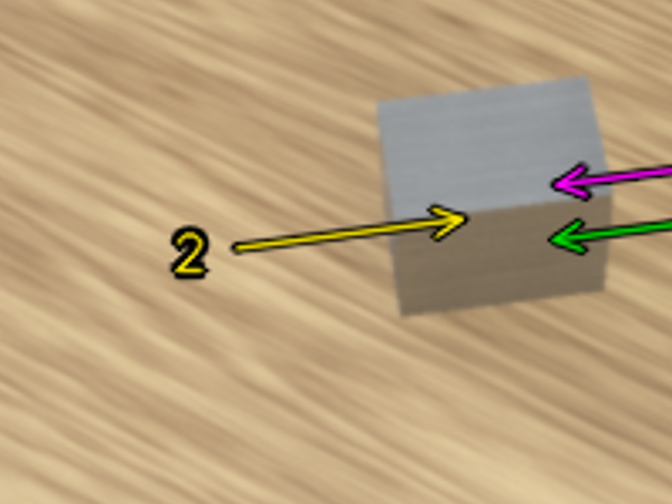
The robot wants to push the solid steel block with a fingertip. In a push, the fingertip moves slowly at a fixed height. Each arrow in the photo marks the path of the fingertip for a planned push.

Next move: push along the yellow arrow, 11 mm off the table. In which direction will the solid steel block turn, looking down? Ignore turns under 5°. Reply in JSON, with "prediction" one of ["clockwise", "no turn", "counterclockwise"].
{"prediction": "no turn"}
